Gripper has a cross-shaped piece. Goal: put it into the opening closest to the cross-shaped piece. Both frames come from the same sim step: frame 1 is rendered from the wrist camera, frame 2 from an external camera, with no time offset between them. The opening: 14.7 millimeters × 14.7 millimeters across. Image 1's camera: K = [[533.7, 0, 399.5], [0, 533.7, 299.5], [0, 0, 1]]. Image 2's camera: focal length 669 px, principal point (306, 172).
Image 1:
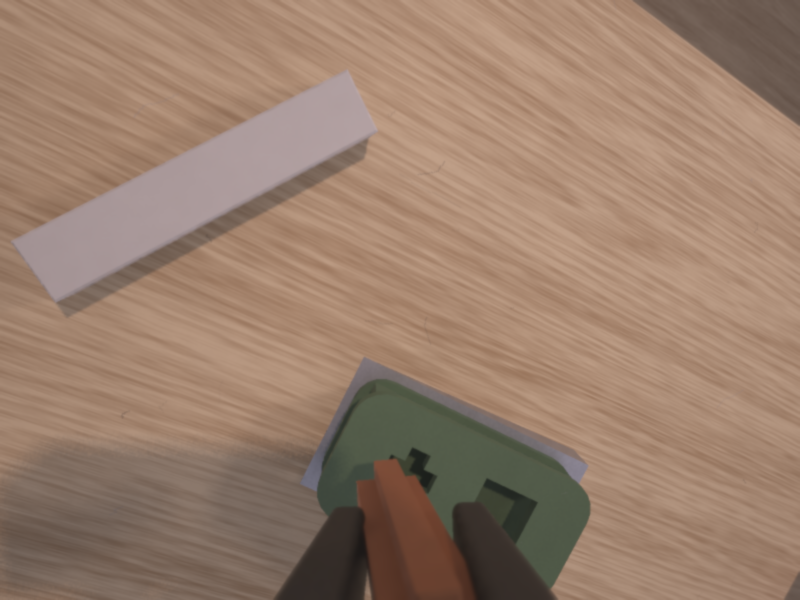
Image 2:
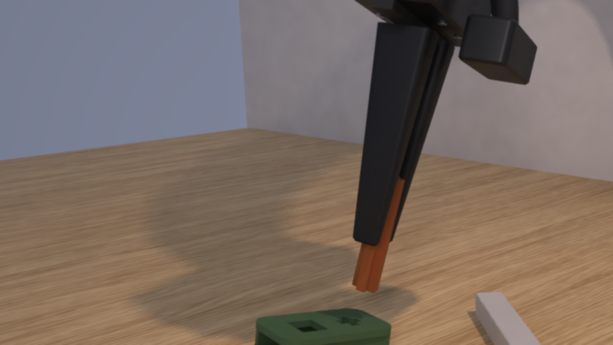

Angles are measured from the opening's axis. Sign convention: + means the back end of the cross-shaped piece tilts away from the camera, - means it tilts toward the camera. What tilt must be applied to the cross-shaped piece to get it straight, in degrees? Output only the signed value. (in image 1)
+8
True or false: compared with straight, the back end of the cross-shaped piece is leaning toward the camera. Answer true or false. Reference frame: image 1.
true
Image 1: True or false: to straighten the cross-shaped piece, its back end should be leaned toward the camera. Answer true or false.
false
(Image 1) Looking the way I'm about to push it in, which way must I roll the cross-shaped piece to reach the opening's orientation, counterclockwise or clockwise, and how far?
Clockwise, 29°.
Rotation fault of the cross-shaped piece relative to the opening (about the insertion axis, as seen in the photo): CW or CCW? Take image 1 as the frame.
CCW
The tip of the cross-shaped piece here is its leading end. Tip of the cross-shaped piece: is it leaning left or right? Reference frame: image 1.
Left.
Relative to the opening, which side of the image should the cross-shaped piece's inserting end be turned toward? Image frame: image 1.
Right
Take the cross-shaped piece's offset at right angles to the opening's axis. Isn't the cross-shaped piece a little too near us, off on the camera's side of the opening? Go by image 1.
Yes
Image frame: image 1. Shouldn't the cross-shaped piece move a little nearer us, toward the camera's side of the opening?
No
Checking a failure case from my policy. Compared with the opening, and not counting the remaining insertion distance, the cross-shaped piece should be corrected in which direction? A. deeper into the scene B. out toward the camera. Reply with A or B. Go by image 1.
A
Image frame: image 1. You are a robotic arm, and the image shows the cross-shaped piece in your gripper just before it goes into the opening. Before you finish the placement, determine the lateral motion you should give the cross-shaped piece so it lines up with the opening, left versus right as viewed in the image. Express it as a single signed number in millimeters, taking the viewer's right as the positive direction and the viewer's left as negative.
+6.6 mm
